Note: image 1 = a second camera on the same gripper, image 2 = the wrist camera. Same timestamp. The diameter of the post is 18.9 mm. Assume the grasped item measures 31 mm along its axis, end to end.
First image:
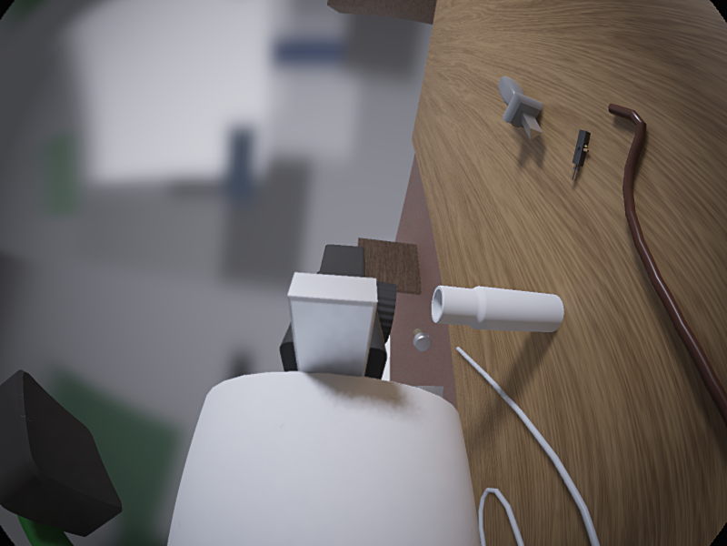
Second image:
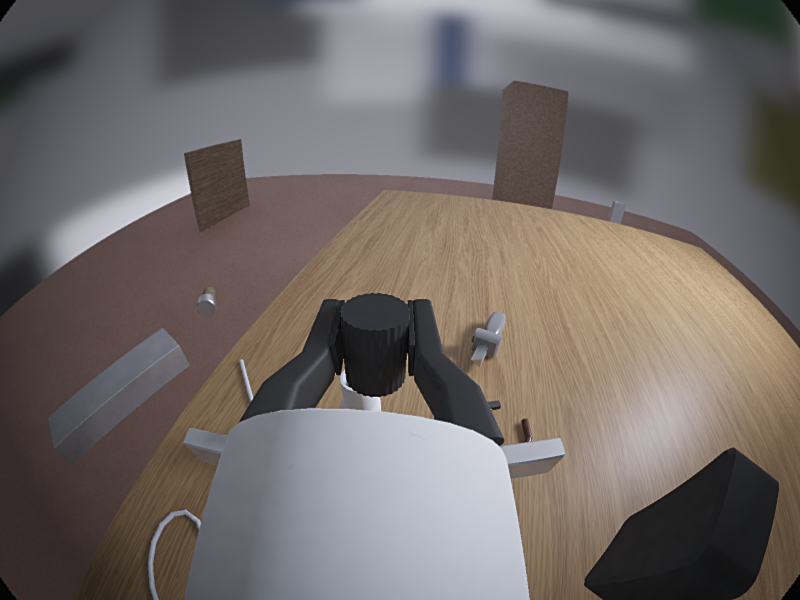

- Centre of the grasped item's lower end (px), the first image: (390, 314)
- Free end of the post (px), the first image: (437, 304)
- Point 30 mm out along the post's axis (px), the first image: (377, 298)
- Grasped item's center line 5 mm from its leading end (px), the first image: (378, 312)
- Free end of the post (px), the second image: (357, 377)
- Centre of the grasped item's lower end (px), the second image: (375, 375)
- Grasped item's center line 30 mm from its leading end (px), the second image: (375, 312)
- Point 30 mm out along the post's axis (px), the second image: (352, 333)
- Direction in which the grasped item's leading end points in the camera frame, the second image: [-0.04, 0.86, 0.50]
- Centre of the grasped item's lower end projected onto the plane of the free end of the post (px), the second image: (377, 412)
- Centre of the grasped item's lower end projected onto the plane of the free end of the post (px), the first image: (452, 319)
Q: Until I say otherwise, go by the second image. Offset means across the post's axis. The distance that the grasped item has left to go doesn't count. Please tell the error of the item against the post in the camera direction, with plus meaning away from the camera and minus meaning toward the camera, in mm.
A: -22.9 mm
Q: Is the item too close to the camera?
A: Yes.
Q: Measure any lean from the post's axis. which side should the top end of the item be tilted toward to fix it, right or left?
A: left
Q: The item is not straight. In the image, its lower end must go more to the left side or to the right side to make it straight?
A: right
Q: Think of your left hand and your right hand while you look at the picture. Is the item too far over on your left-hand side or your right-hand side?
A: It's too far over on the right-hand side.
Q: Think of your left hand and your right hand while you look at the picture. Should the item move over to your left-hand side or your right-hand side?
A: It should move over to the left-hand side.
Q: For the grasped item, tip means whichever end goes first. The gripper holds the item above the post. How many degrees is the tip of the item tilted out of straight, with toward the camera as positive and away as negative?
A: +4°
